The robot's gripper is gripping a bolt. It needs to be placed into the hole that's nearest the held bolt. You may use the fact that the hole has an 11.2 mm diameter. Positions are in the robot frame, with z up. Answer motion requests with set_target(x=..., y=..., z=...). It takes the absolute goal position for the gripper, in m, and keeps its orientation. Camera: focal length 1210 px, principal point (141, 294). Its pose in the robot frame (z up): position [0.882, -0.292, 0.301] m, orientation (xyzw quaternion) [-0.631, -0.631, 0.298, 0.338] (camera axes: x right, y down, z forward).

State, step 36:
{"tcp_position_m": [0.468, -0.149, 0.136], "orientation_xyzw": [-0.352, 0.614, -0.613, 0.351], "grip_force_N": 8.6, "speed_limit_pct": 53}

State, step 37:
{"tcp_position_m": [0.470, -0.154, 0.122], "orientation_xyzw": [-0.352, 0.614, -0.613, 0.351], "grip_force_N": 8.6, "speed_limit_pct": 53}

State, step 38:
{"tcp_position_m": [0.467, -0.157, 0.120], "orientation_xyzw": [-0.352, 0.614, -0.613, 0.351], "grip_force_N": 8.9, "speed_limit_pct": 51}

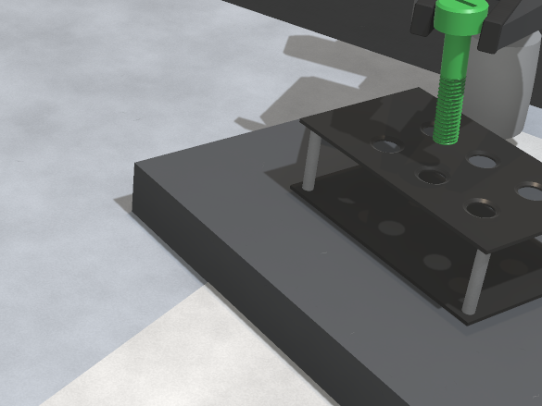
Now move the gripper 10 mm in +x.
set_target(x=0.477, y=-0.157, z=0.120)

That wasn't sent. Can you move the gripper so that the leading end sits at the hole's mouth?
set_target(x=0.474, y=-0.161, z=0.108)

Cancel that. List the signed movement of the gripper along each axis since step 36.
[-0.001, -0.008, -0.016]

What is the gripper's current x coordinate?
0.467 m
